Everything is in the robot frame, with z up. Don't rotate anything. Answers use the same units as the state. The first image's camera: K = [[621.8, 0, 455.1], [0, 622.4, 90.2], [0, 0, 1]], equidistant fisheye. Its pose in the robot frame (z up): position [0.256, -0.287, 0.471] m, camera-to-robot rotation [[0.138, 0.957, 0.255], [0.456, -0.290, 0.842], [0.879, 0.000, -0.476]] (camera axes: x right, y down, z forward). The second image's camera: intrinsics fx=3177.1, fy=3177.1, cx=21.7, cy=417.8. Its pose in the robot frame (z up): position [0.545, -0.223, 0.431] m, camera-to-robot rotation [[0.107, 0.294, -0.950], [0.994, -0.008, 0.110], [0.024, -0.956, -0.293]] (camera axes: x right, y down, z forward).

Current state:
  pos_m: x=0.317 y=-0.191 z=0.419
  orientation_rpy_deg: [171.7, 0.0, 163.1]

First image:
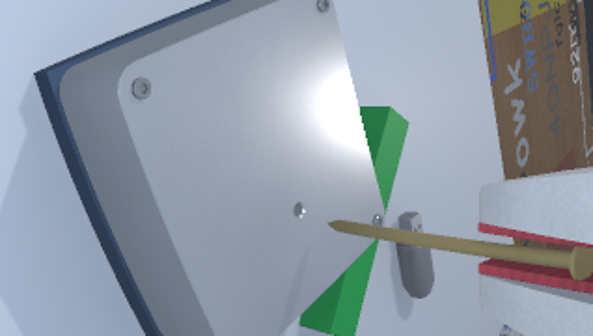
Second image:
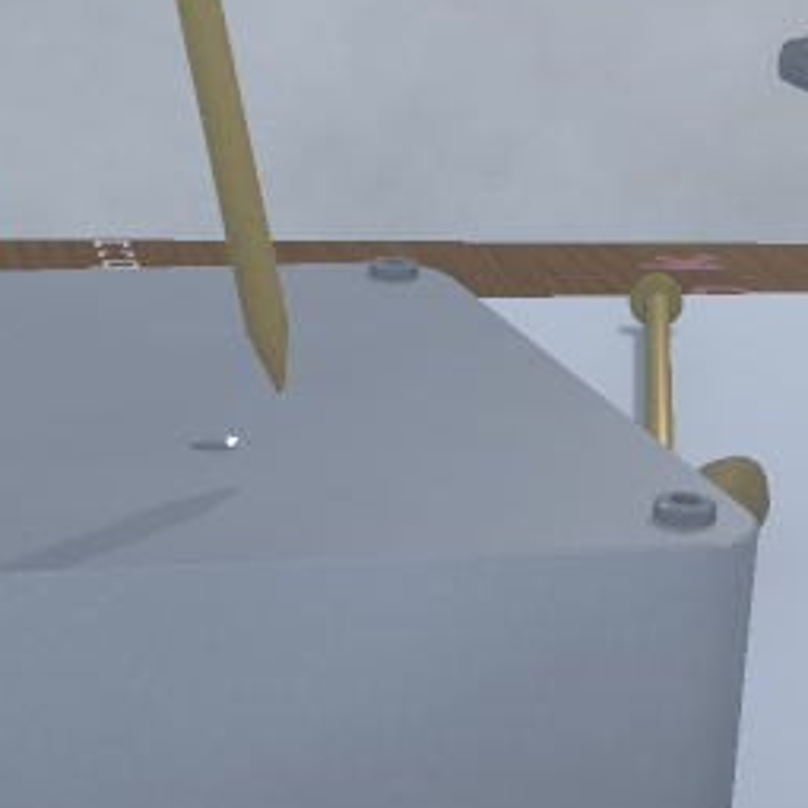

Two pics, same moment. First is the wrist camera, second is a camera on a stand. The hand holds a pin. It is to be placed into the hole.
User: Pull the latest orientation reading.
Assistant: [171.7, 0.0, 163.1]
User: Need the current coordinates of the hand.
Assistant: x=0.317 y=-0.191 z=0.419
